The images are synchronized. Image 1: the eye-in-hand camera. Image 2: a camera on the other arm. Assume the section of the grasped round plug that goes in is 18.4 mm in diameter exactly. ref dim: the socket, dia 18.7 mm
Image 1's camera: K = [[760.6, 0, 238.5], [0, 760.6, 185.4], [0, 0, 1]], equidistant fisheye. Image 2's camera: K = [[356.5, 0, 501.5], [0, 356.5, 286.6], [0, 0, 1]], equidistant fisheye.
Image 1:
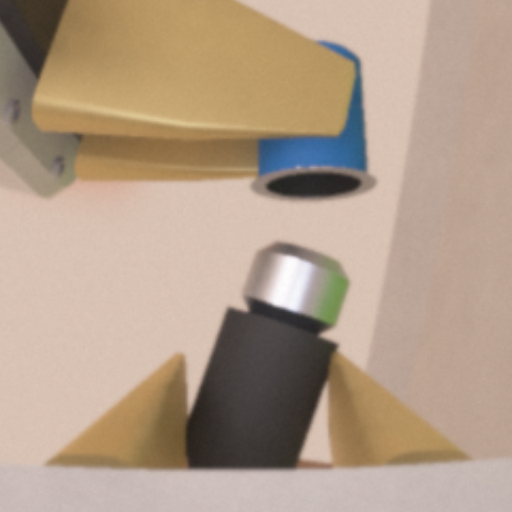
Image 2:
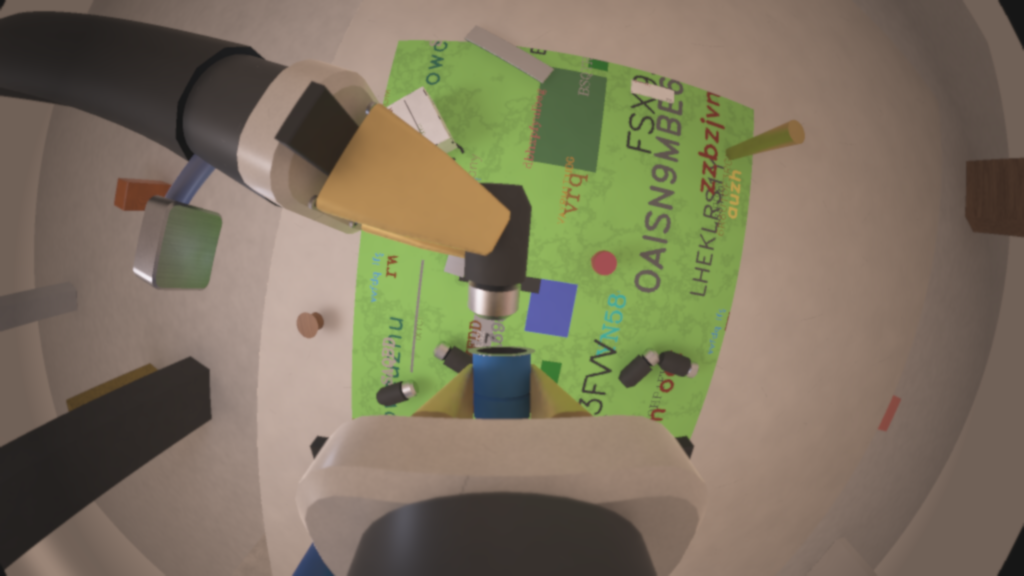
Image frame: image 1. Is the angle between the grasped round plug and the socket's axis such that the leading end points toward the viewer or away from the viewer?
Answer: toward
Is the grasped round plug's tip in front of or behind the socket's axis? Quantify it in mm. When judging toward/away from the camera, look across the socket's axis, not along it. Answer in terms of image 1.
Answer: in front, 3.5 mm
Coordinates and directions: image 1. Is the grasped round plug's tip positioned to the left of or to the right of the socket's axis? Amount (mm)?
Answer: left, 1.5 mm
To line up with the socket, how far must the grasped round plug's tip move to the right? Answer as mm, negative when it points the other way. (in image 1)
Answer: 1.5
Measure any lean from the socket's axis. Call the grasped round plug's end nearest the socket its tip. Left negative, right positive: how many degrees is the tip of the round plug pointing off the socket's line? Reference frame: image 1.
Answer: 20°
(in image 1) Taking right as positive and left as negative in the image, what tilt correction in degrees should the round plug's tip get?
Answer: -20°
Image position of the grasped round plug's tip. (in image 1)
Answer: x=307, y=253
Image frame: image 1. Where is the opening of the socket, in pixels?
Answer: x=313, y=185
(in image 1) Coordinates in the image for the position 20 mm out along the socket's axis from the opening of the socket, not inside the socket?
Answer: x=317, y=288
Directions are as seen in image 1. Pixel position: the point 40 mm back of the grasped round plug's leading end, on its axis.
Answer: x=236, y=458
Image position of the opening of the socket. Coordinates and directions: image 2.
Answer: x=502, y=350
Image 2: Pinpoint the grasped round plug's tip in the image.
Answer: x=492, y=313
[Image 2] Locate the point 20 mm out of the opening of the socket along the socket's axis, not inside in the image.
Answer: x=502, y=296
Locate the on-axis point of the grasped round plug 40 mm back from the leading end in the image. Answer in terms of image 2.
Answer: x=499, y=201
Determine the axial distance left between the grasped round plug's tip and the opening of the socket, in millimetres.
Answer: 13.9 mm
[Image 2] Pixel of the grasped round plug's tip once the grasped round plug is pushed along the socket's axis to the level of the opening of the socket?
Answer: x=492, y=351
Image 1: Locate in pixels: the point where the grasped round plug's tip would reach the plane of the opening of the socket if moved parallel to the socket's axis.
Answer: x=305, y=180
